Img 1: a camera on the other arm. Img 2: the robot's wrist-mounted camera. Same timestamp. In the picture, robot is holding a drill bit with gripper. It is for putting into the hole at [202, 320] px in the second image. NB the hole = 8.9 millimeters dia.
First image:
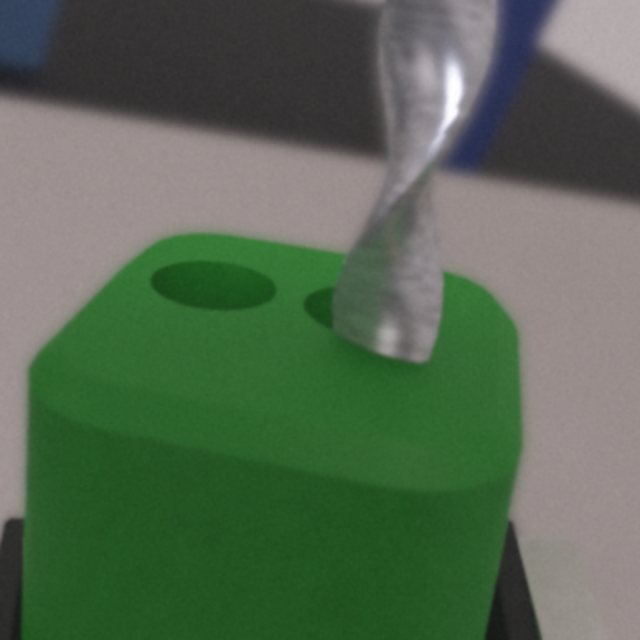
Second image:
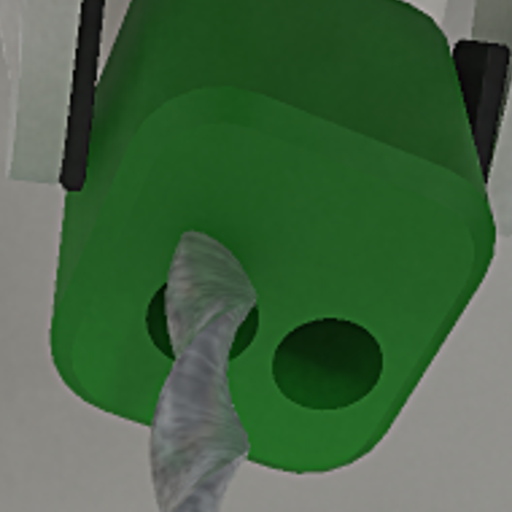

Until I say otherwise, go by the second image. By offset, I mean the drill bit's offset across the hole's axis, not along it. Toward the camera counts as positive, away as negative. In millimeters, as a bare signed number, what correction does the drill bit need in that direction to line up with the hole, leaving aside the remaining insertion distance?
-5.4
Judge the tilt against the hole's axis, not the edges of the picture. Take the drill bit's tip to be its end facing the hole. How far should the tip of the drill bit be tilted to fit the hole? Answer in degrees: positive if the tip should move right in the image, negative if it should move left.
-3.0°
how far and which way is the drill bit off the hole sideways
1.0 mm right
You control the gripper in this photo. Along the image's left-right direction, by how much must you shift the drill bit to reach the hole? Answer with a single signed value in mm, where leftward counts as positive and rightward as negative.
+1.0 mm
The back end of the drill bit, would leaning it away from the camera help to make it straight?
No
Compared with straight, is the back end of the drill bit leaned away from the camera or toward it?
Away from the camera
